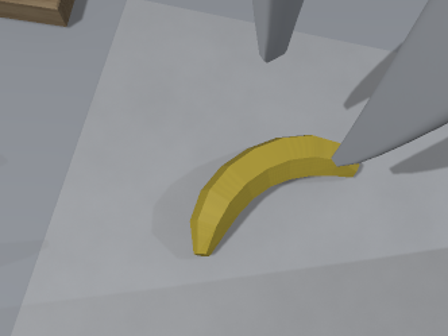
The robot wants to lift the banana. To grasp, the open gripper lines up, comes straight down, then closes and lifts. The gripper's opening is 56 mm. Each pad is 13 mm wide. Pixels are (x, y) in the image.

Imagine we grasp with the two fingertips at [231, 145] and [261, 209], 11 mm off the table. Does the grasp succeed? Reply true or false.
true
